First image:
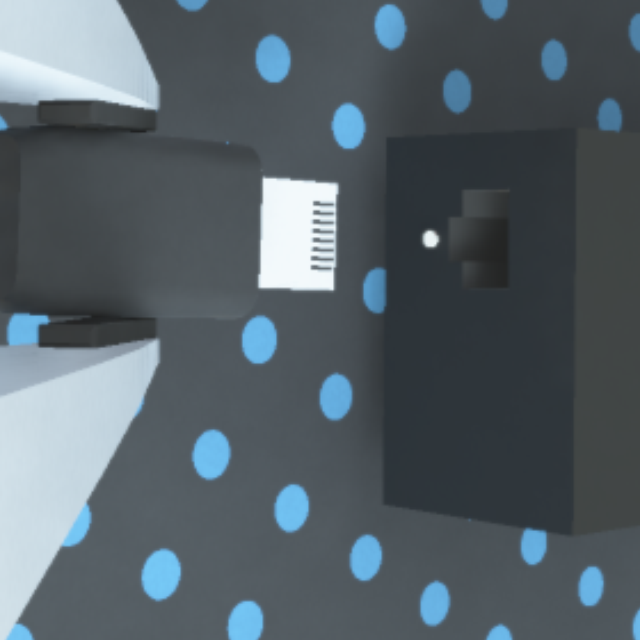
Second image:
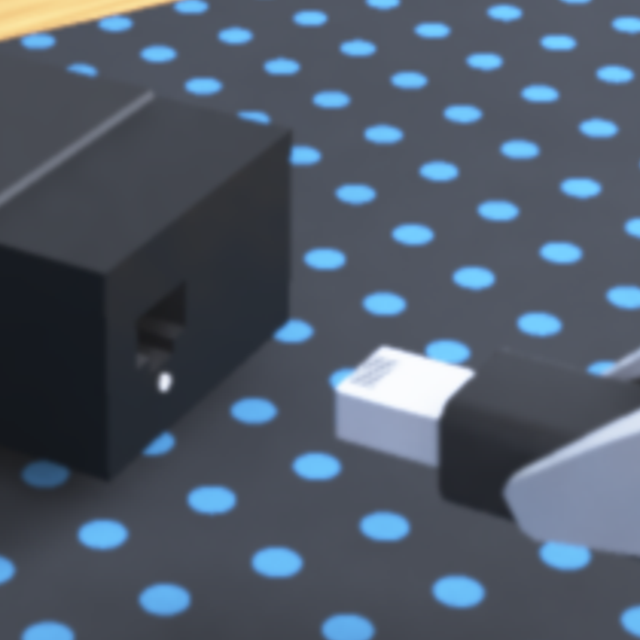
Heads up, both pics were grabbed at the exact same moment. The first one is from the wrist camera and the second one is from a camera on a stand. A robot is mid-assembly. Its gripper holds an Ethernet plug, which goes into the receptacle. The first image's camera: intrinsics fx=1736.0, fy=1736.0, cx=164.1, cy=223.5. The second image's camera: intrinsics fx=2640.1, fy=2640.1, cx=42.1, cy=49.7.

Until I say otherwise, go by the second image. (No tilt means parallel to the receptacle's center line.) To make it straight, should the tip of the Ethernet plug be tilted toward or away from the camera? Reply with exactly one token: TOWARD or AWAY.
TOWARD

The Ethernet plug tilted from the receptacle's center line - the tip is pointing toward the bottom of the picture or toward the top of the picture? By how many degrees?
Down, 1 degree

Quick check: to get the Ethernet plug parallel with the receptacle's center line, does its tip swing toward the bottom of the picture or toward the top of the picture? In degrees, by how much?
Up, 1 degree

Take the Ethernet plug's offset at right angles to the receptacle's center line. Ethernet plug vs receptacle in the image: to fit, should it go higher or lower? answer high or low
high

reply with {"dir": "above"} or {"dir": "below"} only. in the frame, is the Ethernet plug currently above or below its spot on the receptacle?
{"dir": "below"}

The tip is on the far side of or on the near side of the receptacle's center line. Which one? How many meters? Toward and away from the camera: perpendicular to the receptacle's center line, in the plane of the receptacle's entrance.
Far side, 0.001 m

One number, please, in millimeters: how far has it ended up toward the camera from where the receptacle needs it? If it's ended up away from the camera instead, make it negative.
-1 mm
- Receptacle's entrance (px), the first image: [485, 239]
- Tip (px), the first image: [314, 236]
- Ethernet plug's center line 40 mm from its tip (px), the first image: [29, 220]
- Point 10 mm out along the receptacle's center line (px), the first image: [430, 238]
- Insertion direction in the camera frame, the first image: [0.77, 0.01, 0.64]
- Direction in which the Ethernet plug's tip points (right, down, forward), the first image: [0.74, 0.05, 0.67]
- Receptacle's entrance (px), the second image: [161, 323]
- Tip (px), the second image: [358, 391]
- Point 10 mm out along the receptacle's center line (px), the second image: [230, 344]
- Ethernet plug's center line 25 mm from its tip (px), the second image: [548, 445]
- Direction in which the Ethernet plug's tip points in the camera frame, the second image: [-0.82, -0.18, 0.55]
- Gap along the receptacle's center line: 0.028 m
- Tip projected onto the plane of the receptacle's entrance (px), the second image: [161, 332]
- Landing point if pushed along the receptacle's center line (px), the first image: [477, 239]
